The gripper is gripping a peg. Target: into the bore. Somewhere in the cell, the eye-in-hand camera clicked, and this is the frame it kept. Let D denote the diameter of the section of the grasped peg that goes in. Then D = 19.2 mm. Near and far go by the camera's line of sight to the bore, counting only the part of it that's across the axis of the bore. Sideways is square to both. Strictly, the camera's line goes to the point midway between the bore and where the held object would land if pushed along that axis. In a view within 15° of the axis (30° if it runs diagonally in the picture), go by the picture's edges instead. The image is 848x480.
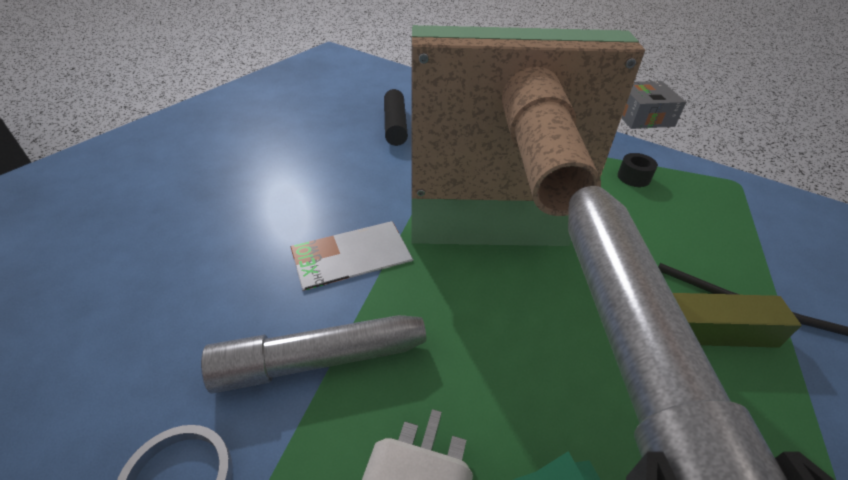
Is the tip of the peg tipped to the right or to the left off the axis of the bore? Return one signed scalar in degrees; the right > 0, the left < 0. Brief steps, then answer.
Tip at [588, 201]
50 mm back along its center line: [641, 319]
If it were straight, that would be at [637, 319]
The difference has a component of 3.7 px to the right
At about 4.09 px/mm, that's 3.7 / 4.09 = 0.9 mm
Its rear end leans asin(0.9 / 50) = 1° that way, so its tip points to the left
Answer: -1
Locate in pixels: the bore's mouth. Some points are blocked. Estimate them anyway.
[566, 190]
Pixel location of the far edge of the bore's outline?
[574, 209]
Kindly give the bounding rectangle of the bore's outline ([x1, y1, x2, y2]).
[538, 167, 594, 211]
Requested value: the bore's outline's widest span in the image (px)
58 px
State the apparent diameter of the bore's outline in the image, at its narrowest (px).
42 px
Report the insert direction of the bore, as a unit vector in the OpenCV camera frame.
[0.00, -0.70, 0.72]
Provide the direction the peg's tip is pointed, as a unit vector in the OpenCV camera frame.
[-0.02, -0.69, 0.72]
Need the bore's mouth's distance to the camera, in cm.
17.1 cm
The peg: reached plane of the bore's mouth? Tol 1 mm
no
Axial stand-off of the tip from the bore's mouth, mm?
8.8 mm
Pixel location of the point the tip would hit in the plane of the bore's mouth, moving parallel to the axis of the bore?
[581, 186]
